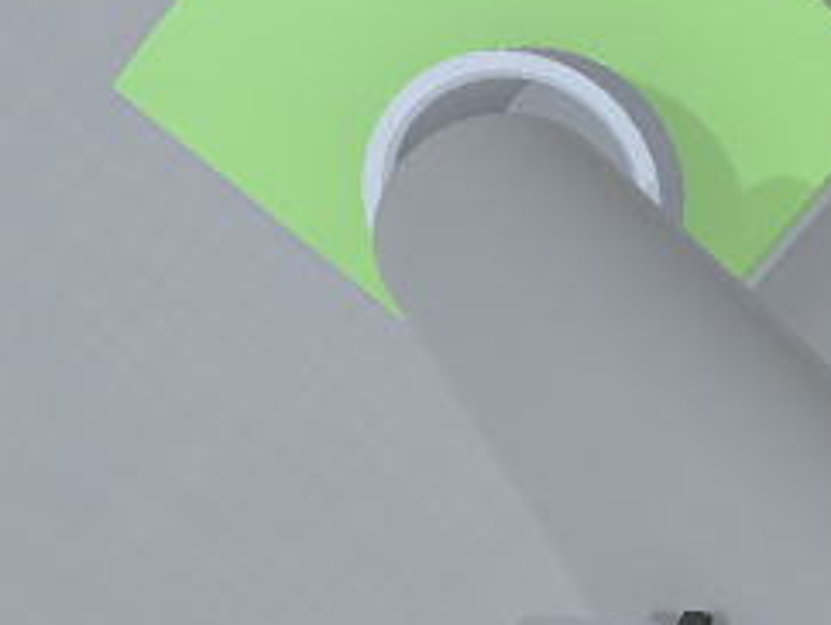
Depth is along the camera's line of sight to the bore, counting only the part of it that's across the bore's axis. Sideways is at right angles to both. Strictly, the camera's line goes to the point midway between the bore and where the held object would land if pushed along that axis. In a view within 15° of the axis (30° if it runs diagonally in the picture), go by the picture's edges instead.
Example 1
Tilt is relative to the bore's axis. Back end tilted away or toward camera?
toward

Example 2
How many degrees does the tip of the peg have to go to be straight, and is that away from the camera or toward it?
27°, toward the camera

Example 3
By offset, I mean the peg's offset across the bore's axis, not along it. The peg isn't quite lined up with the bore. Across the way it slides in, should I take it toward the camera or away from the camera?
away

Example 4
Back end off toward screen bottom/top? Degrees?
Toward screen bottom, 24°

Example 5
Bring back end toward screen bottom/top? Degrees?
Toward screen top, 24°

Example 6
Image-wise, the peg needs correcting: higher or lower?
Higher

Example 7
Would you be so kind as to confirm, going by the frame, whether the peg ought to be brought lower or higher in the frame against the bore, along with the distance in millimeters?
Higher, 2 mm

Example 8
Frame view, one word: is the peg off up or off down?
down
